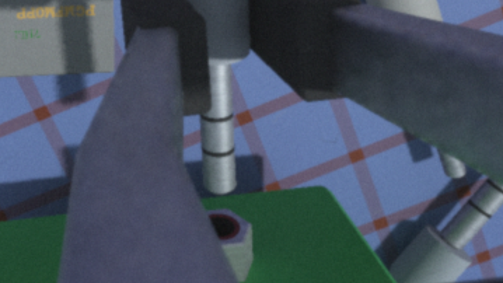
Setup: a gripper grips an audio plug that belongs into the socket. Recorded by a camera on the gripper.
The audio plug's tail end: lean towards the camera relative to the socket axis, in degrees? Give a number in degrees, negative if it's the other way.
0
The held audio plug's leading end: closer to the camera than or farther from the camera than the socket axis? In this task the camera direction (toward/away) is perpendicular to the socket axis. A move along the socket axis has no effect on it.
Closer
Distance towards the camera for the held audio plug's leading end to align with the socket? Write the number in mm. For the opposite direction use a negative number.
-3.6
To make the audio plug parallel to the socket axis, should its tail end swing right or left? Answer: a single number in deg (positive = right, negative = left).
0
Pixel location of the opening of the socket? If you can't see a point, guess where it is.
[219, 226]
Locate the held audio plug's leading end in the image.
[219, 187]
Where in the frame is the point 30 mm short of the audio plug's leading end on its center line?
[213, 50]
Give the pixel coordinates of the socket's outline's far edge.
[218, 216]
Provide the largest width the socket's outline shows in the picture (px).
32 px
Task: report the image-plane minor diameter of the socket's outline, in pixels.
20 px
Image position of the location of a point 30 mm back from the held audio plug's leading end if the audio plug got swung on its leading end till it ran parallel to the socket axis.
[213, 50]
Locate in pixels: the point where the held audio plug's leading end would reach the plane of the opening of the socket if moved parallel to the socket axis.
[222, 238]
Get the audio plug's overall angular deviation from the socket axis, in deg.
0 deg
